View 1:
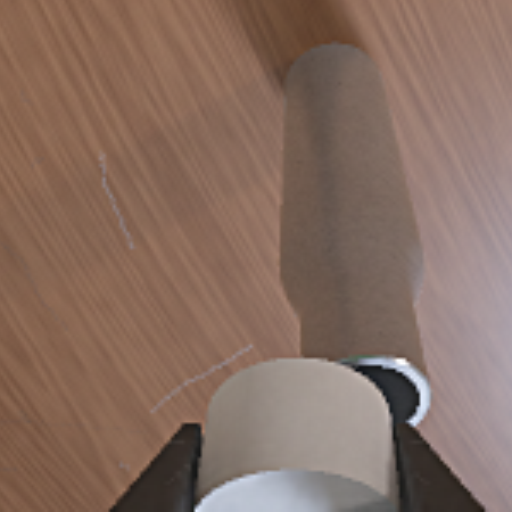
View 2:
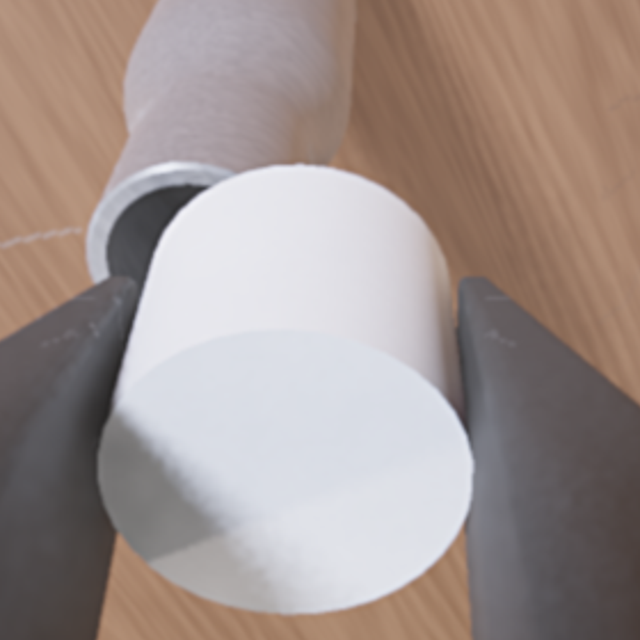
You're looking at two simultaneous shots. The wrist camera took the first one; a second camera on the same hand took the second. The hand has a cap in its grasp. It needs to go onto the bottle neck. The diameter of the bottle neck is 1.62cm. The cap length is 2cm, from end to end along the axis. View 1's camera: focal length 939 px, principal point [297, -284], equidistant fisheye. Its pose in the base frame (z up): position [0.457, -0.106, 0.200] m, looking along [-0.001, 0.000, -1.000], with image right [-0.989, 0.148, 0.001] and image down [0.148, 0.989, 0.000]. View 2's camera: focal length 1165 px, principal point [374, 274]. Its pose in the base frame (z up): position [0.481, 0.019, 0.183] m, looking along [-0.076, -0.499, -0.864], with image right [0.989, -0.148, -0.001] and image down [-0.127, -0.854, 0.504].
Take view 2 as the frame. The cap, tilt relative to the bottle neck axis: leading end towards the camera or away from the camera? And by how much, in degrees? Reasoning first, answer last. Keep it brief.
If it were straight, the cap would be seen about 32° from end-on
It's seen about 33° from end-on
Its back end leans 33 - 32 = 1° away from the camera, so its leading end points towards the camera
Answer: Towards, 1°
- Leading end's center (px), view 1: [298, 422]
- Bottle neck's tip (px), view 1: [366, 403]
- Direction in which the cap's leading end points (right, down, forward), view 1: [0.01, 0.02, 1.00]
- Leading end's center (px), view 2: [301, 298]
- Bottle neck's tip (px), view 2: [193, 262]
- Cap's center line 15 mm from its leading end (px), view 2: [290, 430]
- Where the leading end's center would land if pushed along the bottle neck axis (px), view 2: [304, 270]
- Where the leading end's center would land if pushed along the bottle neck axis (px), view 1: [298, 400]
